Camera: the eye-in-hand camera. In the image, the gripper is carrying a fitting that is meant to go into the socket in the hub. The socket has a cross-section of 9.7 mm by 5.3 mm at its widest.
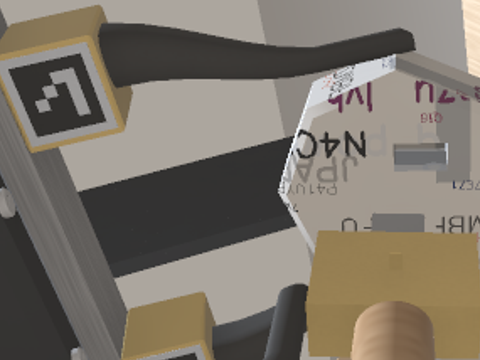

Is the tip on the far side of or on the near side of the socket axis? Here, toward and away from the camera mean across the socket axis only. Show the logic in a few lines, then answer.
Tip at (398, 224), socket at (420, 157)
Gap along the axis ≈ 21.7 mm
Pushed straight in, it lands at (400, 169)
Its miss has a component of 12.9 px to the far side
Scale that way ≈ 5.12 px/mm
Offset = 12.9 / 5.12 = 2.5 mm
=> Far side

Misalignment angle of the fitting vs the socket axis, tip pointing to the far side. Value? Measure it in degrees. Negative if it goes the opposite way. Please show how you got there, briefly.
If it were straight, the fitting would be seen about 27° from end-on
It's seen about 30° from end-on
Its back end leans 30 - 27 = 3° to the far side, so its tip points to the near side
=> -3

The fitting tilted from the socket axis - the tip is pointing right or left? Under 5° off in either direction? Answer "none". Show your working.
Tip at (398, 224)
30 mm back along its center line: (394, 331)
If it were straight, that would be at (395, 323)
The difference has a component of 1.3 px left
At about 7.22 px/mm, that's 1.3 / 7.22 = 0.2 mm
Its back end leans asin(0.2 / 30) = 0° that way
=> none

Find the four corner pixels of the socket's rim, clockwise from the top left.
(393, 143), (447, 142), (447, 170), (394, 171)

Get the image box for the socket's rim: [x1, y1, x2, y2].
[393, 142, 447, 171]

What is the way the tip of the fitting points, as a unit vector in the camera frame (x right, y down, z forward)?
[0.00, -0.60, 0.80]
